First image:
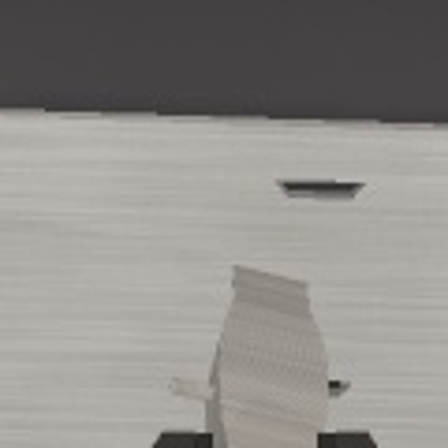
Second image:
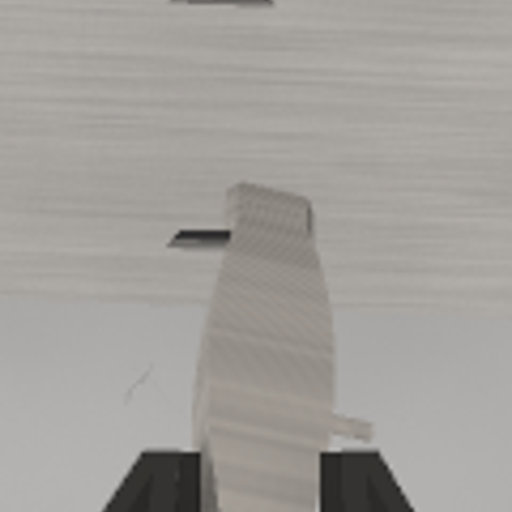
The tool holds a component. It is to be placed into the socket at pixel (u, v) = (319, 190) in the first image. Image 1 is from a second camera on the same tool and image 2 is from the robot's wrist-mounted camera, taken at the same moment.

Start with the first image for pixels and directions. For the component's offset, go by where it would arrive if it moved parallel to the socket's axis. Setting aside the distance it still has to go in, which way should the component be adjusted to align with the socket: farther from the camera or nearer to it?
Nearer
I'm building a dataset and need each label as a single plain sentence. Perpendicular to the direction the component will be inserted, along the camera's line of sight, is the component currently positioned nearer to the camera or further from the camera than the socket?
It is positioned further from the camera.
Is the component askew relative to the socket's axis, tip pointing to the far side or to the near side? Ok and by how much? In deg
far side, 6°
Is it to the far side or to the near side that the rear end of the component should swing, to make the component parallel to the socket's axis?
far side
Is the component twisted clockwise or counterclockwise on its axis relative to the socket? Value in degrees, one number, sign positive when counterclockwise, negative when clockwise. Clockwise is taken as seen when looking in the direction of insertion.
-13
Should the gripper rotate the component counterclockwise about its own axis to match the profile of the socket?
yes
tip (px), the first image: [269, 278]
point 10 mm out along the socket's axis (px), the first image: [321, 221]
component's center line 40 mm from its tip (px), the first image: [266, 406]
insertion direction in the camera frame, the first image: [-0.01, -0.45, 0.89]
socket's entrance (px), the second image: [216, 240]
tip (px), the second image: [271, 193]
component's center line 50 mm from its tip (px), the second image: [261, 471]
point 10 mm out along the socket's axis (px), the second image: [212, 279]
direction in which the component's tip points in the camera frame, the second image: [0.01, -0.56, 0.83]
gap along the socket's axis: 7.1 mm
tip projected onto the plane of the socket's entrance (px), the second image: [272, 167]
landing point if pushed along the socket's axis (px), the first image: [269, 254]
